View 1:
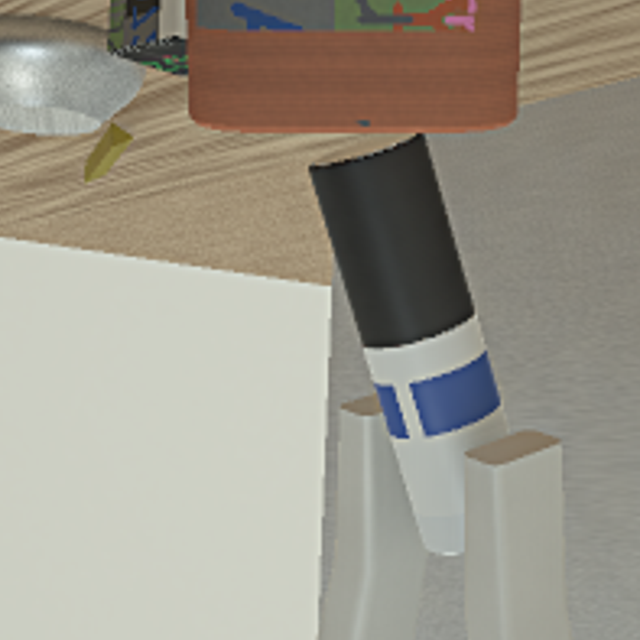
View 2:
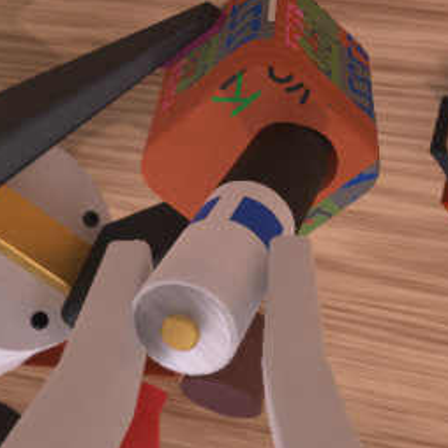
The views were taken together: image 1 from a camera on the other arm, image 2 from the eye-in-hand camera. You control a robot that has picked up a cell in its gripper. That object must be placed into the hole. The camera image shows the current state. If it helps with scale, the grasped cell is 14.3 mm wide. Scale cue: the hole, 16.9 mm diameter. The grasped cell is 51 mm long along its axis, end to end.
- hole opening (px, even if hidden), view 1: (330, 99)
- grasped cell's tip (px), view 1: (364, 147)
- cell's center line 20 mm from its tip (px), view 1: (412, 307)
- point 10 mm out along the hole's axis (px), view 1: (331, 186)
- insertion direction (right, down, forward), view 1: [0.00, -0.94, -0.33]
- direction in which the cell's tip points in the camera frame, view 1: [-0.29, -0.92, -0.26]
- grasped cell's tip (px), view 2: (289, 159)
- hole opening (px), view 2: (291, 163)
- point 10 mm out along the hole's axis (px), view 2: (290, 197)
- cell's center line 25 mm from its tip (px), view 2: (244, 230)
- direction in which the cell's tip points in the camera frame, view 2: [0.25, -0.38, 0.89]
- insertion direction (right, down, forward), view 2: [0.01, -0.55, 0.83]
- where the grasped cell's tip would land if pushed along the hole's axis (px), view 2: (289, 139)
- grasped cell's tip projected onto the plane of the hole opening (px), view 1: (365, 95)
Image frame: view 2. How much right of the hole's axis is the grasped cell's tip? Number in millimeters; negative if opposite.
0
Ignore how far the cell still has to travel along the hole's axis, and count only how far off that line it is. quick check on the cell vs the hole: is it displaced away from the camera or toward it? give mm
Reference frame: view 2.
toward the camera, 5 mm
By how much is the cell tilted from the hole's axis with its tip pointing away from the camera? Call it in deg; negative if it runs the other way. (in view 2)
9.5
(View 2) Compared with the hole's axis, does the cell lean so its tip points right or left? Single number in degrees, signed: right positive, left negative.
14.3
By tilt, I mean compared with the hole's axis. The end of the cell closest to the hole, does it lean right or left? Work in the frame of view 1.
It leans left.
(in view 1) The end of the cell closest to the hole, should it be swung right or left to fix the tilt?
It should be swung right.
